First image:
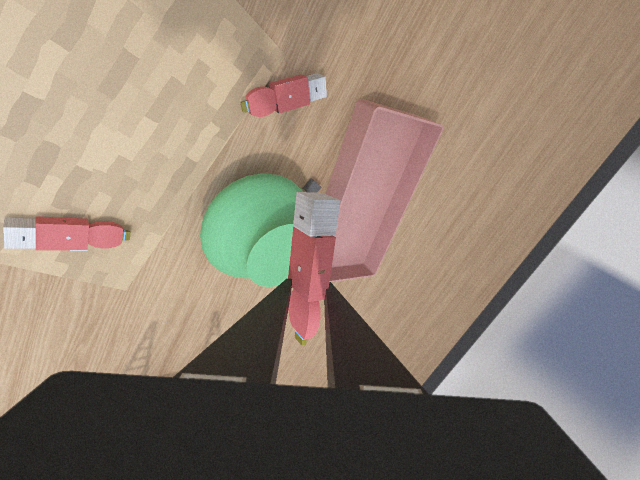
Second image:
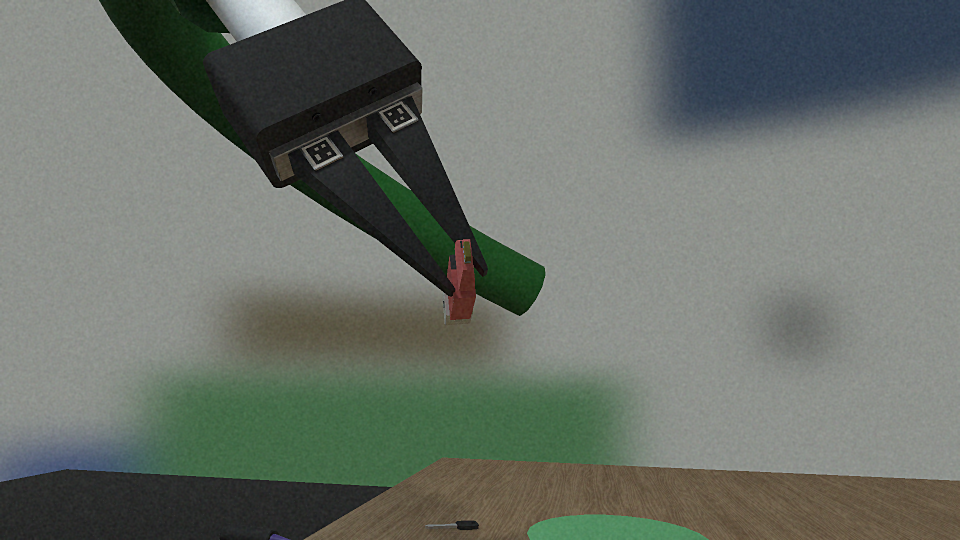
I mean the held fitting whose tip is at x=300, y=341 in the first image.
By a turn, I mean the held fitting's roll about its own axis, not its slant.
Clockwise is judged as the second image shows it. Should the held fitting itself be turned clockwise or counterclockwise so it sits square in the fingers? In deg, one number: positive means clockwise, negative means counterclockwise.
-30
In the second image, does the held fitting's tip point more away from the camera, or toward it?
Toward
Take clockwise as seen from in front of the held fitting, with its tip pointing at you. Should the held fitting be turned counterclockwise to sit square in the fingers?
Yes
